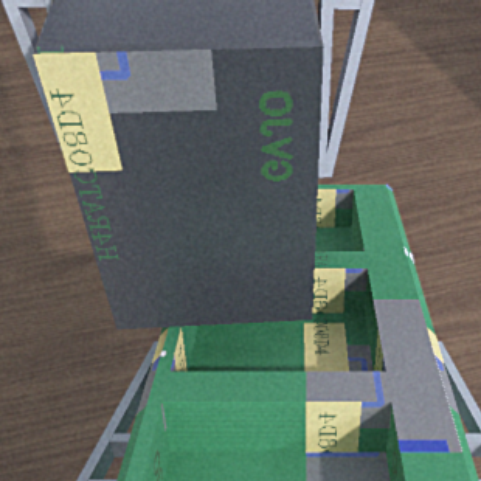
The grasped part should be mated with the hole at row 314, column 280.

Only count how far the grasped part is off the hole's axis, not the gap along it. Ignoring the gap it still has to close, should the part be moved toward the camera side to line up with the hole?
Yes
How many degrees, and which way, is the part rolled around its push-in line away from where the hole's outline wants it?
4° counterclockwise.
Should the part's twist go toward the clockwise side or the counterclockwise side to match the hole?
clockwise
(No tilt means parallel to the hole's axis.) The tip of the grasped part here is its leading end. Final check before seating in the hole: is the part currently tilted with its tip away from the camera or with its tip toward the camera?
It is tilted with its tip 15° away from the camera.
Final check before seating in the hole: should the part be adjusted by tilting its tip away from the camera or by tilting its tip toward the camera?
It should be adjusted by tilting its tip 15° toward the camera.
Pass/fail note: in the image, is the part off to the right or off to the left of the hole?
Off to the left
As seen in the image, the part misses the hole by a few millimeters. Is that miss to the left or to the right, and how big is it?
To the left, 13.1 mm
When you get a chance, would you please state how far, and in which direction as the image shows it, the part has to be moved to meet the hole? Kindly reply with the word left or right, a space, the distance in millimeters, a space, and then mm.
right 13.1 mm
